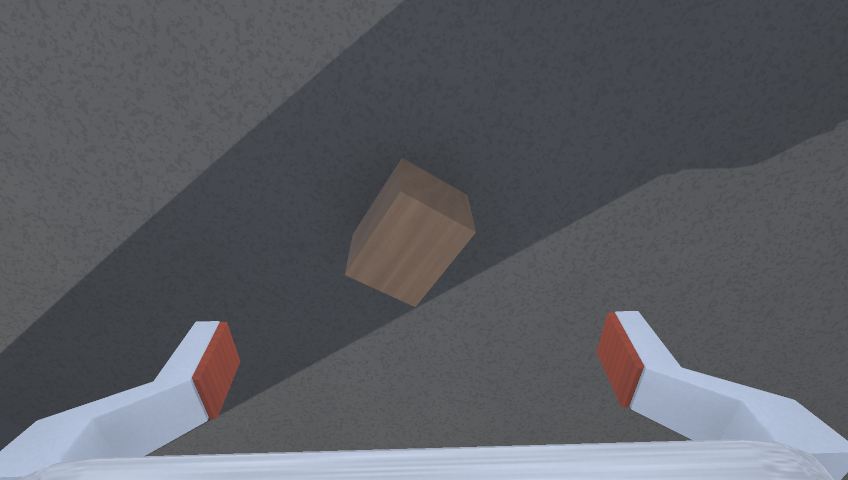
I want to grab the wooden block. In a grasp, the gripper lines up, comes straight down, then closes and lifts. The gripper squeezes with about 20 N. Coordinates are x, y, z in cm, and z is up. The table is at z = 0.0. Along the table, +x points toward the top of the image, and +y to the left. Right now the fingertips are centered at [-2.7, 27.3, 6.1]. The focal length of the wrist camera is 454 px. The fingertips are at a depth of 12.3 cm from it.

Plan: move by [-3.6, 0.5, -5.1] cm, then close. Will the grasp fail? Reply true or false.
true

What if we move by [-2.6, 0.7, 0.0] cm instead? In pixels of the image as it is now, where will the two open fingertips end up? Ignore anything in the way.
[231, 404] and [559, 395]

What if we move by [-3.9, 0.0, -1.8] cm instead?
[276, 383] and [560, 376]

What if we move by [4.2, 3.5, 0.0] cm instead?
[28, 206] and [484, 197]

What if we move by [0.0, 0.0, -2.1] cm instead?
[256, 292] and [577, 284]

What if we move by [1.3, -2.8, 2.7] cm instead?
[314, 390] and [795, 377]

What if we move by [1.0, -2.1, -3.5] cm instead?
[329, 237] and [634, 231]
